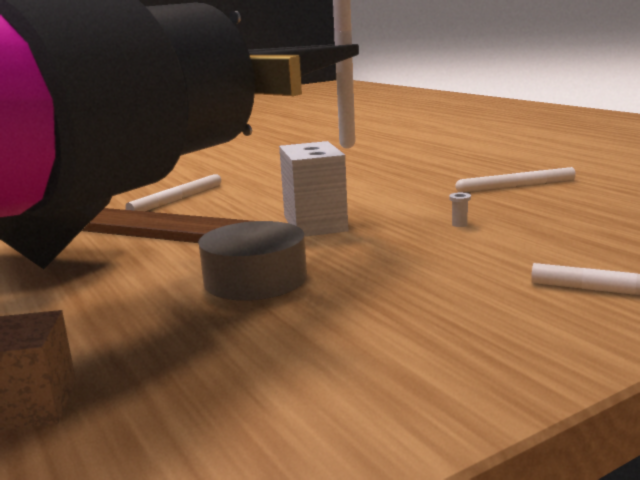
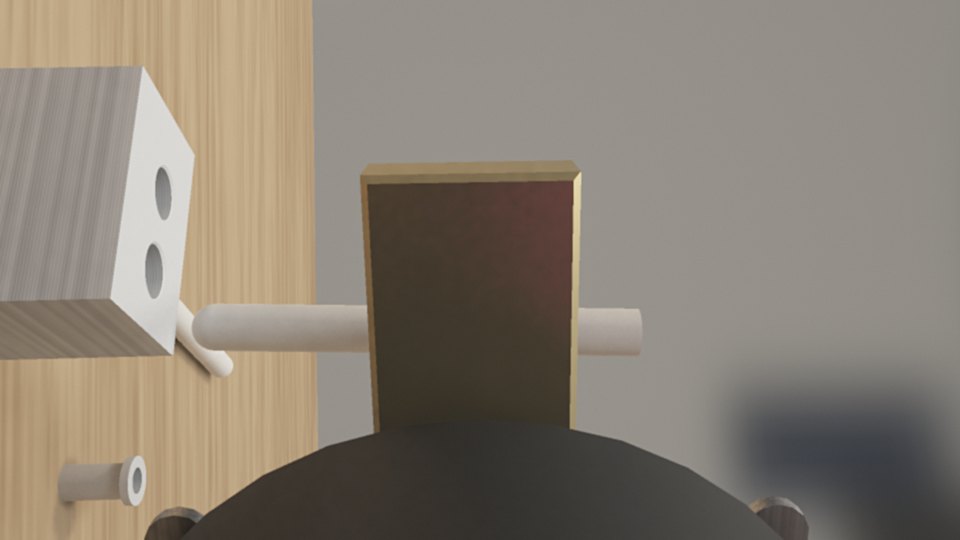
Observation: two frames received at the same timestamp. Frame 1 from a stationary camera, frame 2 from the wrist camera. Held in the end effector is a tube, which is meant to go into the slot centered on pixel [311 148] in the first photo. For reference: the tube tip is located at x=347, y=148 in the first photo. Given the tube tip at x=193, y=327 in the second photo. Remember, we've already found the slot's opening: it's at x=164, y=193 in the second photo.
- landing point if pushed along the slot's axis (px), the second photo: x=181, y=327
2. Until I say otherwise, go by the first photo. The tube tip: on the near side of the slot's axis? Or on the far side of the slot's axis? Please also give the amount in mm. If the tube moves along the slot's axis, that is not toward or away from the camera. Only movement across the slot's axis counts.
15.2 mm to the near side
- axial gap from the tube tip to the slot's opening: 2.0 mm
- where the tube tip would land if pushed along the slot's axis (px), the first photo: x=347, y=151
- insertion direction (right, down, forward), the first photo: [0.05, 0.94, 0.33]
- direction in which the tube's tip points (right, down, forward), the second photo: [-1.00, -0.01, 0.00]
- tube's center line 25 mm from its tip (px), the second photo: x=328, y=328
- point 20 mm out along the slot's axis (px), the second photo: x=279, y=191
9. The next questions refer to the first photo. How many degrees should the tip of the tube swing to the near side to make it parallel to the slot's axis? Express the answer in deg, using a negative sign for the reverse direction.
2.6
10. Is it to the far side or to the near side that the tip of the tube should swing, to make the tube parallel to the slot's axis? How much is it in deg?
2.6° to the near side
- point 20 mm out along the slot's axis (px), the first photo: x=309, y=112
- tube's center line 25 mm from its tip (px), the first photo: x=345, y=102
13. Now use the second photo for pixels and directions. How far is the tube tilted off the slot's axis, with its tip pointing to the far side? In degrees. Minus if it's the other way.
1.6
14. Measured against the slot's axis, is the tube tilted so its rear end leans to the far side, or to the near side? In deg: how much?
1.6° to the near side
